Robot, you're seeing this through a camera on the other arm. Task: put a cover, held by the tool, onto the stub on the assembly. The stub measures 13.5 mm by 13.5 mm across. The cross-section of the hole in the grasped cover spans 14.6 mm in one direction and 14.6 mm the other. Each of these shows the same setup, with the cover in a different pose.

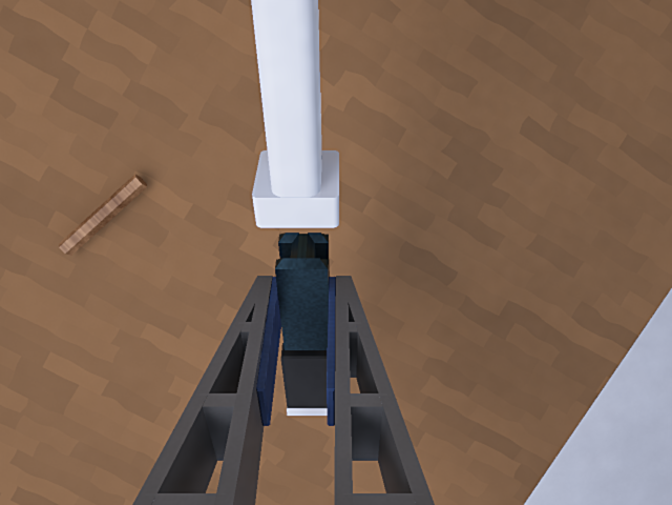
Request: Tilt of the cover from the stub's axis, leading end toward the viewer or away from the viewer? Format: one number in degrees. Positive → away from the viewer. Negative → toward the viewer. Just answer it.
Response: 0

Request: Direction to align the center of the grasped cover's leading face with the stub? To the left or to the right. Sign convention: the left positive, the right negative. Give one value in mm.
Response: 0

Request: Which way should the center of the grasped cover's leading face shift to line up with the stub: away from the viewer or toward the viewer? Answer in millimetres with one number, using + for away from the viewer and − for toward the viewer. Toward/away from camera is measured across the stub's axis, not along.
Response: 0
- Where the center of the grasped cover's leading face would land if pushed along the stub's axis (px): [302, 245]
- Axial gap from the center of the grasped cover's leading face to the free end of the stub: 14 mm

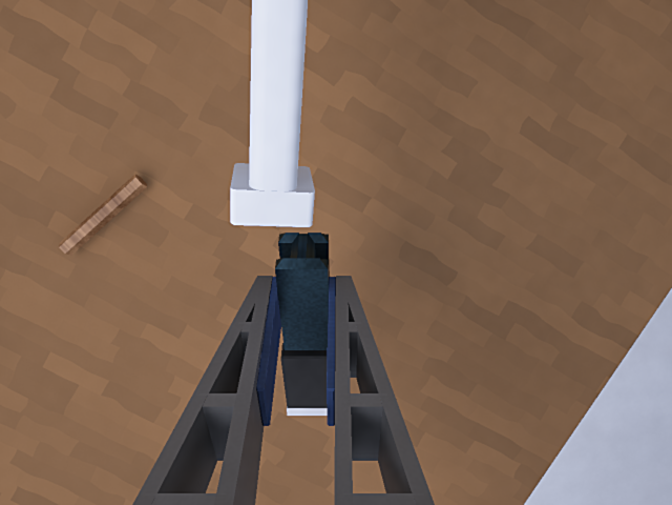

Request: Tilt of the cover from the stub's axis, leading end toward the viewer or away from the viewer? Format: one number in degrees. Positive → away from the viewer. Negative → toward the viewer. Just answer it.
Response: -15

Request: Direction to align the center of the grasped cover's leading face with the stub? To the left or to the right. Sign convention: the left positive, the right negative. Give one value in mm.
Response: -7

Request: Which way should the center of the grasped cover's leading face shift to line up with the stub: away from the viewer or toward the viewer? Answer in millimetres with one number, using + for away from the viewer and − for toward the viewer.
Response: -2
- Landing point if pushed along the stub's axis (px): [275, 242]
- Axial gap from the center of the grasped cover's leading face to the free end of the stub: 11 mm

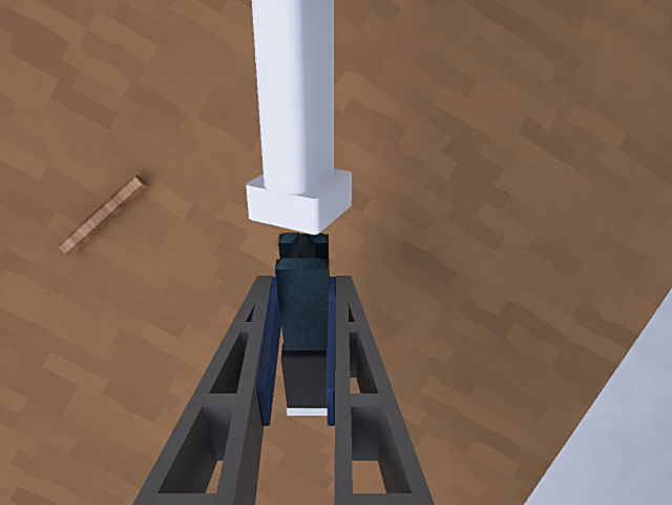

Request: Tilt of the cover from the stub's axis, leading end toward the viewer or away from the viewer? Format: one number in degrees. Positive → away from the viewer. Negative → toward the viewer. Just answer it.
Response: -14

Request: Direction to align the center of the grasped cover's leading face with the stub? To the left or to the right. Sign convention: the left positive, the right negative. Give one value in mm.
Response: 0

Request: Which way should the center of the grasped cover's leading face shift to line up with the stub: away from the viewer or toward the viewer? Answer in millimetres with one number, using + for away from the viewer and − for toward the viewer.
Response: 0
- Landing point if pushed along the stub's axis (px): [303, 246]
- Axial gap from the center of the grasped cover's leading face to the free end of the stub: 11 mm

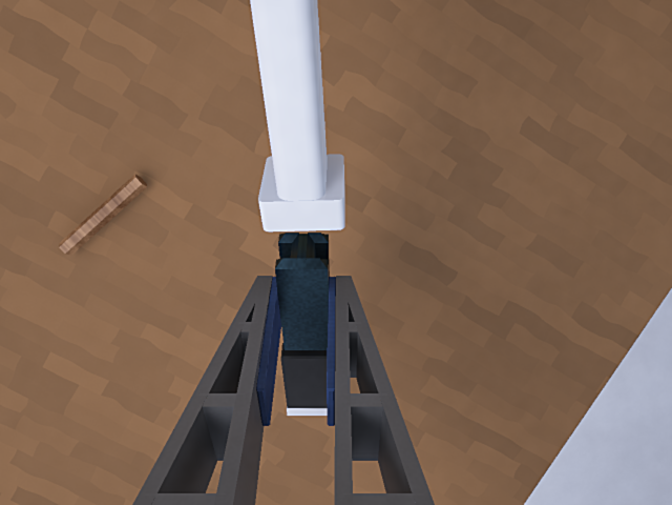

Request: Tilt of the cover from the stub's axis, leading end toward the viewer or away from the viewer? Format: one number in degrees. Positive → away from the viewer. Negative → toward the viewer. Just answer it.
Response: -1

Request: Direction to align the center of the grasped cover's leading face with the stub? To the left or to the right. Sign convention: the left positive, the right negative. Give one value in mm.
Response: 1

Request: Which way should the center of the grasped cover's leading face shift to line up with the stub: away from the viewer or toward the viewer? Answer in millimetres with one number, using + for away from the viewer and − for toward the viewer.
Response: 0
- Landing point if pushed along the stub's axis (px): [308, 244]
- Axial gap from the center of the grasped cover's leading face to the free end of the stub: 12 mm

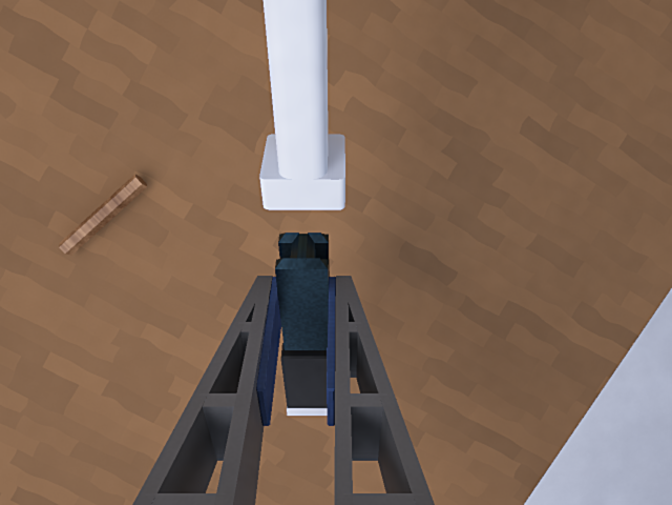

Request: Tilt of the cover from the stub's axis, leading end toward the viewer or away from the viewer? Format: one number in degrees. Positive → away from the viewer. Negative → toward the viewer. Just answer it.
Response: 0

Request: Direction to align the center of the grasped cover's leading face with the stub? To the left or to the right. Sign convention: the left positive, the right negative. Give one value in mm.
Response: 2

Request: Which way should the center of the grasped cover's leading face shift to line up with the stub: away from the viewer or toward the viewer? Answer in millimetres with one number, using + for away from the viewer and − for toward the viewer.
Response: -4
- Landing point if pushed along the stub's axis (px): [308, 235]
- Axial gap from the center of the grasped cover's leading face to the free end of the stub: 16 mm

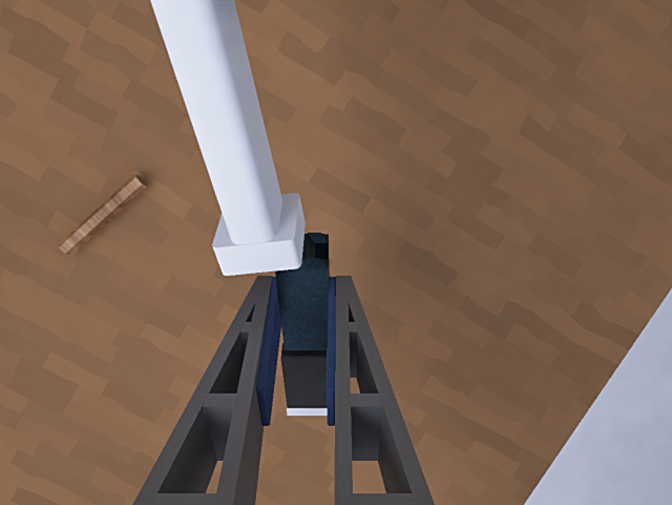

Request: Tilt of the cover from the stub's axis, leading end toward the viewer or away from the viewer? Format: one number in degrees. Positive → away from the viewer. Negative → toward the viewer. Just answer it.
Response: -5

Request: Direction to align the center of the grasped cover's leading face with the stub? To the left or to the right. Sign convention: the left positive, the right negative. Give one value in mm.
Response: -9

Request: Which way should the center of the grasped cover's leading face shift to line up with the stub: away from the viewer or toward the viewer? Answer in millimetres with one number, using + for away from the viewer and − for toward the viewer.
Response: 4
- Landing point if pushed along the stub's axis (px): [267, 258]
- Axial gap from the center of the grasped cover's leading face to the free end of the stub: 4 mm

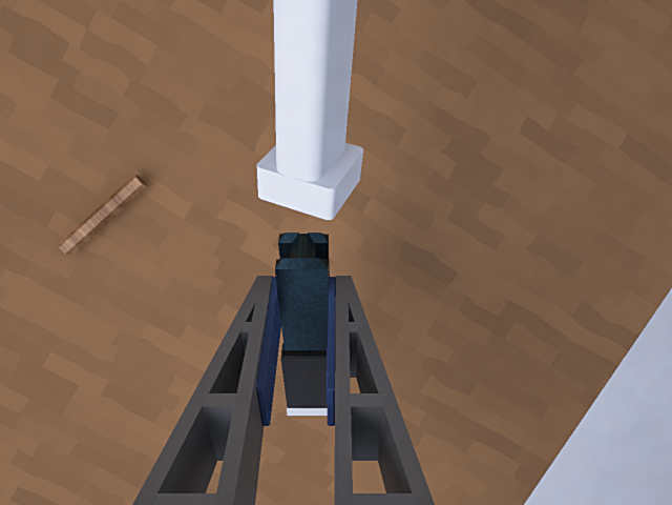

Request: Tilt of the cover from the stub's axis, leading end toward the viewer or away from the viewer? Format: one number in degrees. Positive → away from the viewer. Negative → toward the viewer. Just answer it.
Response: 0

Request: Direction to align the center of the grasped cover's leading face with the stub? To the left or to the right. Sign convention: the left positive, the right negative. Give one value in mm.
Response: 3

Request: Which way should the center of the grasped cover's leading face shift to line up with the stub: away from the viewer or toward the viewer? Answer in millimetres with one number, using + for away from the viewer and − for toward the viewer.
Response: -2
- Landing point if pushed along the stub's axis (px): [313, 240]
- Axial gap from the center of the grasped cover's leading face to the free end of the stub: 17 mm

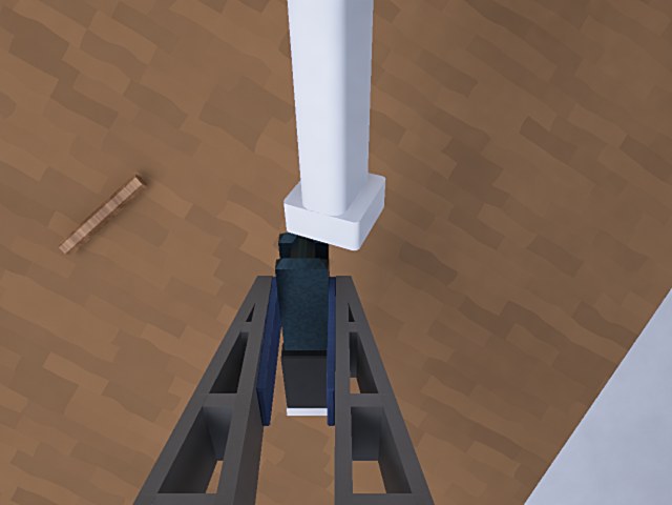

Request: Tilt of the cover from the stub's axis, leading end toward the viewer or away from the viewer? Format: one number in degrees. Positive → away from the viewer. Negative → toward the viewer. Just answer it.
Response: 0

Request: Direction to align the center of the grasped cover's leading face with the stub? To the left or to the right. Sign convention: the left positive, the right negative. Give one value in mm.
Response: 9
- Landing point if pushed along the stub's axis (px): [336, 244]
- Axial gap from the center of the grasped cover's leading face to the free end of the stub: 9 mm
